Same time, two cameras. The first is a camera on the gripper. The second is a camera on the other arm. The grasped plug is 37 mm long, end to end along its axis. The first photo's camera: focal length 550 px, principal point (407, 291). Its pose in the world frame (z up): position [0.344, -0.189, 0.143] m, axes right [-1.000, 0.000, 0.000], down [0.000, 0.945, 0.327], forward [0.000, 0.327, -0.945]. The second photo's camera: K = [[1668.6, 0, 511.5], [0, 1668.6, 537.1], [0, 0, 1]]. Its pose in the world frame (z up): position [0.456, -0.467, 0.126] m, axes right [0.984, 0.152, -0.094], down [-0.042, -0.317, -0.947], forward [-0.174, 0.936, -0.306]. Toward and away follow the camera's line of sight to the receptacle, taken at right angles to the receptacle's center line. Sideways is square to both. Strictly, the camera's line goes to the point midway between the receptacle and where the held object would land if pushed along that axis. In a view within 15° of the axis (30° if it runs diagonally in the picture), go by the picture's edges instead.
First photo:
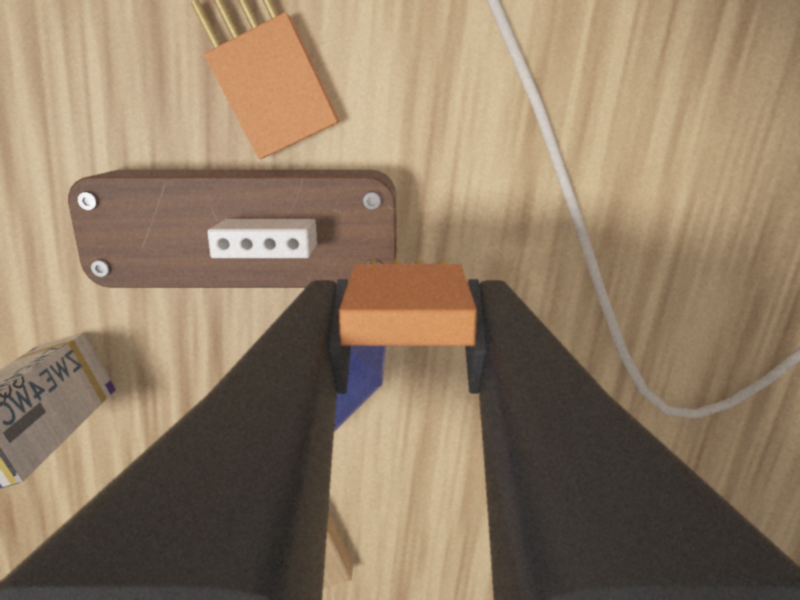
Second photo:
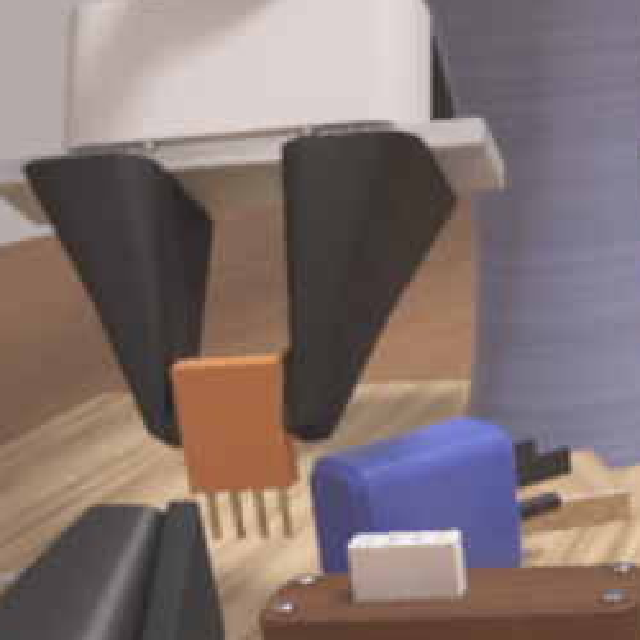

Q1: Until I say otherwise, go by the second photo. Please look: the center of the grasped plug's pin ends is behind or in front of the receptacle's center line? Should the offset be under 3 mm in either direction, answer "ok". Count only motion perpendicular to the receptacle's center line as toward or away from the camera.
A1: Behind
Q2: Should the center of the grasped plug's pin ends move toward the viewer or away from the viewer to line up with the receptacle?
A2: Toward
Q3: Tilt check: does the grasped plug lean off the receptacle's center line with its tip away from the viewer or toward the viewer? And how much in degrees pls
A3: 0°
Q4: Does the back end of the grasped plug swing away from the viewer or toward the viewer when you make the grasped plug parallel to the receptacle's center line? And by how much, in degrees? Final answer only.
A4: 0°
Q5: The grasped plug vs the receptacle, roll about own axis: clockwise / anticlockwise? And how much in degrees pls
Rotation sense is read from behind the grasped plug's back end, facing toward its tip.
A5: 0°
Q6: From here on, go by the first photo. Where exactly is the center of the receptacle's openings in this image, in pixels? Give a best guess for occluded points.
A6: (258, 244)
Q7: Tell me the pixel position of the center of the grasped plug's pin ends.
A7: (407, 262)
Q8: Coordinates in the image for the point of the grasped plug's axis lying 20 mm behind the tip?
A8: (407, 292)
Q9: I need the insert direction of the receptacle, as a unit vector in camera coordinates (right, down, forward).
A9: [0.00, -0.33, 0.95]
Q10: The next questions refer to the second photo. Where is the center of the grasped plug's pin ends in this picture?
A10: (252, 537)
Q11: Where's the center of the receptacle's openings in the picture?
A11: (403, 538)
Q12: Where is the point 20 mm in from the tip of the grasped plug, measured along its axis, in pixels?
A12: (238, 443)
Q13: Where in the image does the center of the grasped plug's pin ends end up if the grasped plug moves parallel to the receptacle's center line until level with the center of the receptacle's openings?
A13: (252, 538)
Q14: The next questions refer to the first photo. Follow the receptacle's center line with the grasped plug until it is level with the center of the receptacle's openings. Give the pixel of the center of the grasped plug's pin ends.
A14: (407, 262)
